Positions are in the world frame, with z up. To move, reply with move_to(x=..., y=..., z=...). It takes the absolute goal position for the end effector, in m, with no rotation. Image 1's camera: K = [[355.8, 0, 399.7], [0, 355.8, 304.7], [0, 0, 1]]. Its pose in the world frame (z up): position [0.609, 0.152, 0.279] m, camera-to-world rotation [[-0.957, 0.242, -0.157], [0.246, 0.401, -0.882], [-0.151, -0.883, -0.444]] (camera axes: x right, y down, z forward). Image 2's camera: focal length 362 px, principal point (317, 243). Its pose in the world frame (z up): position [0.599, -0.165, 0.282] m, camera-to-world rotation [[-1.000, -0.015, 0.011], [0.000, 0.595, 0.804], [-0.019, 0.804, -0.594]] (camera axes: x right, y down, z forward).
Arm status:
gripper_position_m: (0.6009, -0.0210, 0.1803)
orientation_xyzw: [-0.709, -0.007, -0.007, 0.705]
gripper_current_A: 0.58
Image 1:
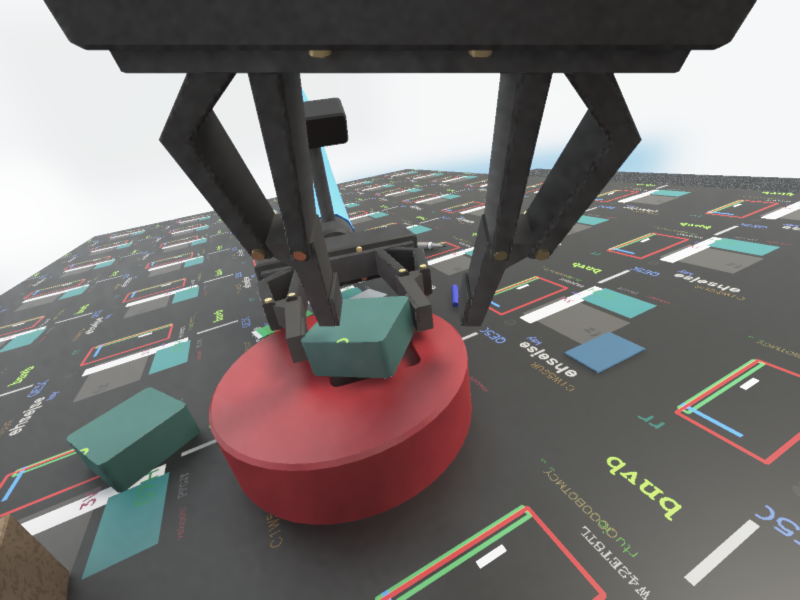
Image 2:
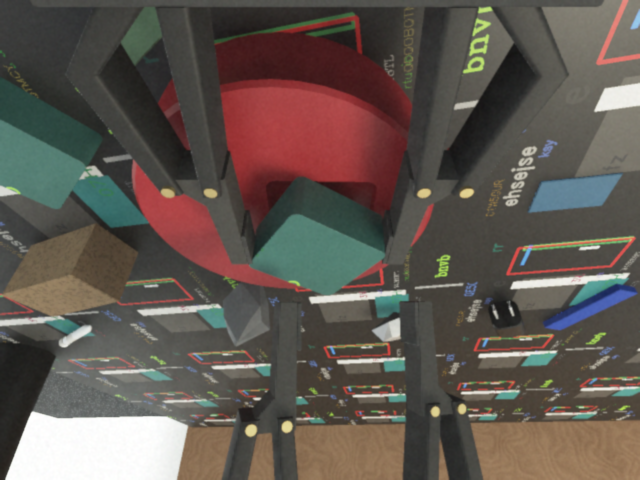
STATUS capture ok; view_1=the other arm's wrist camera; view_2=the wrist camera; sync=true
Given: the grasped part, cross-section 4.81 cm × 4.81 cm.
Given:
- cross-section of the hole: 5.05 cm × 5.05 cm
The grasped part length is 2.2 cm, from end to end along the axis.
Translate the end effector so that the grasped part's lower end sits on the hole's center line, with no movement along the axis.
move_to(x=0.5992, y=-0.0231, z=0.1803)
